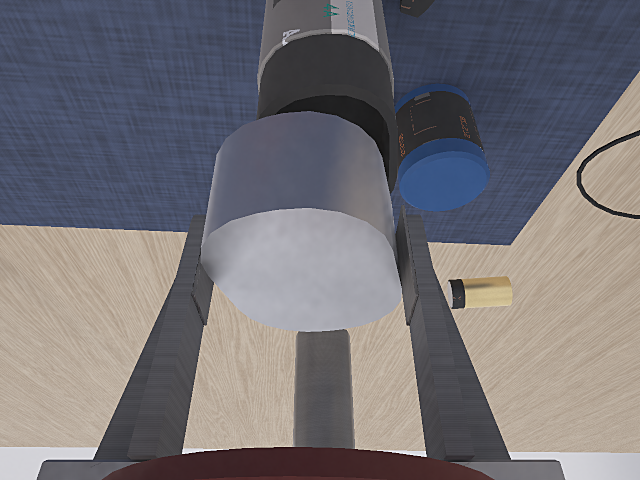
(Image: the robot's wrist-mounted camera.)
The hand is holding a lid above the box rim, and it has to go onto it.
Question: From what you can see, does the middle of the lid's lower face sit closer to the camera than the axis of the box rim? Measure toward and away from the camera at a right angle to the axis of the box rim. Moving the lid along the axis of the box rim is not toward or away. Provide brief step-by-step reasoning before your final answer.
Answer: Leading end at [308, 194], box rim at [329, 161]
Gap along the axis ≈ 11.7 mm
Pushed straight on, it lands at [309, 165]
Its miss has a component of 3.7 px farther from the camera
Scale that way ≈ 2.25 px/mm
Offset = 3.7 / 2.25 = 1.6 mm
=> No
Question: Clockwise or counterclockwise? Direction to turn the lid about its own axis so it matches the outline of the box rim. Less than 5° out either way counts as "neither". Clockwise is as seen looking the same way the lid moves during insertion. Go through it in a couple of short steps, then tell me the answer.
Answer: Across its leading end, its midline runs from [235, 206] to [387, 180]
Matched to the box rim, that would run from [232, 200] to [387, 187]
So it's rolled about 8° counterclockwise
=> Clockwise
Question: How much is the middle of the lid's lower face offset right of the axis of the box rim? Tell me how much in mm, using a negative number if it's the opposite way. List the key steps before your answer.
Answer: Leading end at [308, 194], box rim at [329, 161]
Gap along the axis ≈ 11.7 mm
Pushed straight on, it lands at [309, 165]
Its miss has a component of 20.7 px left
Scale that way ≈ 3.19 px/mm
Offset = 20.7 / 3.19 = 6.5 mm
=> -6.5
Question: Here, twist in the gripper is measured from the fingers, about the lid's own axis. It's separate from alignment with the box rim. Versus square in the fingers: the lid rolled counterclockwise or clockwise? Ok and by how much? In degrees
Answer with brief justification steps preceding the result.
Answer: Across its leading end, its midline runs from [235, 206] to [387, 180]
Square in the fingers, that would run from [230, 194] to [387, 193]
So it's rolled about 14° counterclockwise
=> Counterclockwise, 14°
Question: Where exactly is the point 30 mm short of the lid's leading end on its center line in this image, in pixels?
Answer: [307, 281]
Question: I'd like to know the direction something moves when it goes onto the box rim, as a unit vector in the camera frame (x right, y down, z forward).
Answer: [-0.01, -0.82, 0.57]
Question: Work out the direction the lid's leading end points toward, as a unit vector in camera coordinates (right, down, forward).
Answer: [-0.01, -0.82, 0.57]
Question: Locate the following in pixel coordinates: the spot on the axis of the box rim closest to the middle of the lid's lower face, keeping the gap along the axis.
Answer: [330, 190]
